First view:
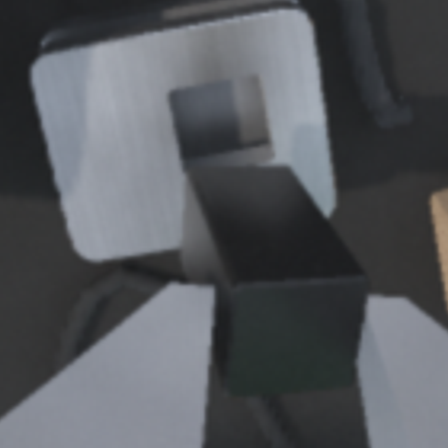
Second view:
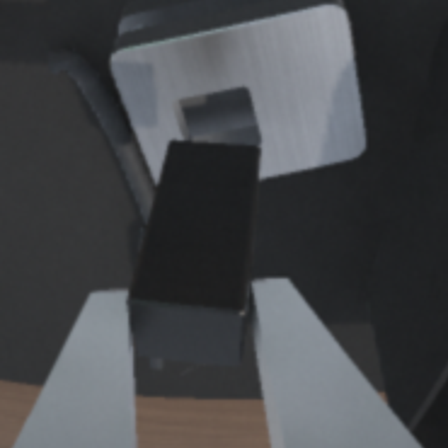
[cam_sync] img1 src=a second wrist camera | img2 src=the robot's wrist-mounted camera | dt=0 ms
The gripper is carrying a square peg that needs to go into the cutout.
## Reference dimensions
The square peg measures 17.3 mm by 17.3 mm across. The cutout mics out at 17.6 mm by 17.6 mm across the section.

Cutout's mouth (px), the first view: (222, 126)
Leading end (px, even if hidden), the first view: (235, 213)
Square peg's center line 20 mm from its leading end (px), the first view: (264, 274)
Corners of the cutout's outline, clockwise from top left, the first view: (166, 90), (262, 73), (275, 160), (183, 177)
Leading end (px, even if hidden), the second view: (214, 173)
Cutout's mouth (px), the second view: (217, 123)
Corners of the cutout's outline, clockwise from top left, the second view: (170, 100), (248, 85), (263, 144), (189, 158)
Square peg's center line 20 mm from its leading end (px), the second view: (201, 253)
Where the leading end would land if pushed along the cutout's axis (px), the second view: (214, 102)
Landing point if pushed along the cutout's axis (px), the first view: (224, 156)
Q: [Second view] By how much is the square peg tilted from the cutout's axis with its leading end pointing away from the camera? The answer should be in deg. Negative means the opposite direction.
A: -2
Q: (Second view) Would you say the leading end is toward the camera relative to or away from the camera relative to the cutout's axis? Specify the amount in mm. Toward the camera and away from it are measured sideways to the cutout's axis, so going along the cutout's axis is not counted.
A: 6.0 mm toward
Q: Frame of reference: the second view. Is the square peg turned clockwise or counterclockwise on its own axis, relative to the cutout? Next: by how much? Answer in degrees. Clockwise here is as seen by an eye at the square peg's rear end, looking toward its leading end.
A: 13° clockwise
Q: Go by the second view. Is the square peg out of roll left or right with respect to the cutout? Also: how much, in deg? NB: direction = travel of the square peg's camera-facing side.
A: 13° right
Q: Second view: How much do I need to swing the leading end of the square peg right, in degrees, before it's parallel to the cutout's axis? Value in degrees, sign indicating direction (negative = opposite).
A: -7
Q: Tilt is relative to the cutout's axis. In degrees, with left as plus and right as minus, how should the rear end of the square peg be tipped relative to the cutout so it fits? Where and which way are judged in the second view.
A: -7°
